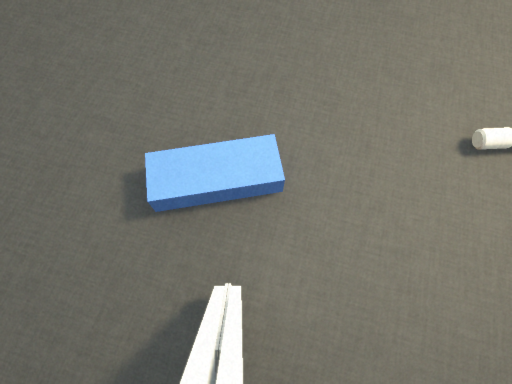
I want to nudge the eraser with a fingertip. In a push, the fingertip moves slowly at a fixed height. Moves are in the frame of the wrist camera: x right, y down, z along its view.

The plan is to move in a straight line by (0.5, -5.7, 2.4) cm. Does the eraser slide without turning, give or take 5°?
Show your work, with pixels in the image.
The push goes from (228, 298) to (243, 152).
In the image, it goes mostly up.
The center of mass is at (215, 172).
The push's line passes right of the center of mass.
Pushing up, right of the center of mass, turns it counterclockwise.
Answer: No

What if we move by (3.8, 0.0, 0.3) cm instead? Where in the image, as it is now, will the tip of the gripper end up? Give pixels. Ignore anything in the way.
(328, 295)
